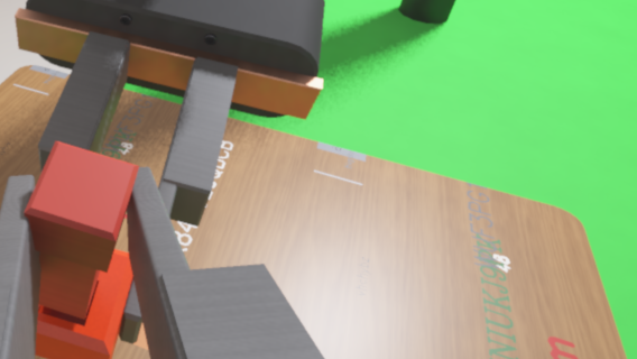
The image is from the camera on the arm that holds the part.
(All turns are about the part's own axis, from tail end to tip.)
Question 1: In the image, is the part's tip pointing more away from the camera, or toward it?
Away

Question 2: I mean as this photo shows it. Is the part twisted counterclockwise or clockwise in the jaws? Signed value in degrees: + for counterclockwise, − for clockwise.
-21

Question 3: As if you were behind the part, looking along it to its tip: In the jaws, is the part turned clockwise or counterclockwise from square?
Clockwise

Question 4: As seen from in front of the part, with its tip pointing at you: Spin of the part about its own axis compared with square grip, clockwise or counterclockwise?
Counterclockwise
